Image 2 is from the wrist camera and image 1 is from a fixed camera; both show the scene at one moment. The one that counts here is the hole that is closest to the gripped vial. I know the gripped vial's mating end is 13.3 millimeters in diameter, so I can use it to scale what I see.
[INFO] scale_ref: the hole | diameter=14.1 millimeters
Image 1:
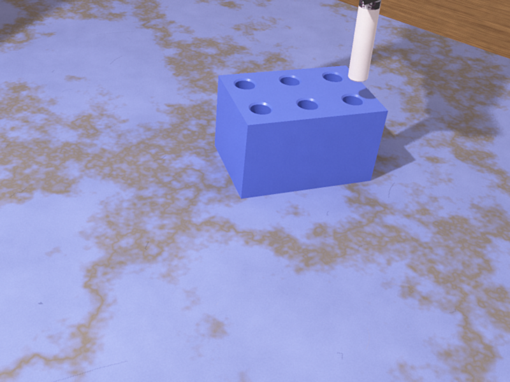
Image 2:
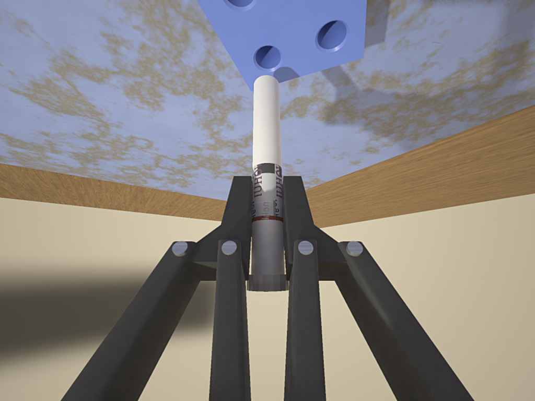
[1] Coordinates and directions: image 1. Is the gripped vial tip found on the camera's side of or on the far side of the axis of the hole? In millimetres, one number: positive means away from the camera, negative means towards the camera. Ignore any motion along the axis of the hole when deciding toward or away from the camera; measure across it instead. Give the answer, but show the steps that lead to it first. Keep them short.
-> Image 1: tip at [357, 78], hole at [353, 99]
Image 2: tip at [266, 84], hole at [268, 59]
Let g be the gap along the axis, d the offset away from image 1's camera, and s the offset to the right in image 1
s ≈ 0.2 mm
In image 1 it looks 14.6 mm out along the axis: 0.88 g + 0.47 d = 14.6
In image 2 it looks -1.0 mm across the axis (right is positive): 0.98 d - 0.19 s = -1.0
Solving: g = 17.1 mm, d = -1.0 mm
Answer: -1.0
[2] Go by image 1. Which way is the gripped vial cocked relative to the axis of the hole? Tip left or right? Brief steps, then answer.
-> Tip at [357, 78]
50 mm back along its center line: [369, 5]
If it were straight, that would be at [372, 6]
The difference has a component of 3.2 px left
At about 1.61 px/mm, that's 3.2 / 1.61 = 2.0 mm
Its tail end leans asin(2.0 / 50) = 2° that way, so its tip points right
Answer: Right
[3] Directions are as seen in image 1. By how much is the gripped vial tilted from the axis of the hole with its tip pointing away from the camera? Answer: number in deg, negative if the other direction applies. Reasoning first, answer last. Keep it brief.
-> If it were straight, the gripped vial would be seen about 64° from end-on
It's seen about 64° from end-on
Its tail end leans 64 - 64 = 0°
Answer: 0
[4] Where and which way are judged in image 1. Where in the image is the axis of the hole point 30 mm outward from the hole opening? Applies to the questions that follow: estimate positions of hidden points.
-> [361, 59]
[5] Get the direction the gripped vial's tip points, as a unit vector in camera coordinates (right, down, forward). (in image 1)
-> [-0.05, 0.79, 0.61]
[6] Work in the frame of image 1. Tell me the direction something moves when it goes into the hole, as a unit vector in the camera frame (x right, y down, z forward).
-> [-0.09, 0.78, 0.61]
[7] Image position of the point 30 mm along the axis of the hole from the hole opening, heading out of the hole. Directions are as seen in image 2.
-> [268, 105]
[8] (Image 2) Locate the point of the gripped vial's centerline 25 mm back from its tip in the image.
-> [266, 124]
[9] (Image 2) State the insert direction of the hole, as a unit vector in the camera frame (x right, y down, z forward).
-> [0.00, -0.96, 0.27]
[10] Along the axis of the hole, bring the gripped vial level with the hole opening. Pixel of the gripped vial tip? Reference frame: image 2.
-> [266, 59]
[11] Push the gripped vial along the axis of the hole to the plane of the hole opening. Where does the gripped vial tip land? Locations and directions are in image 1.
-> [353, 100]
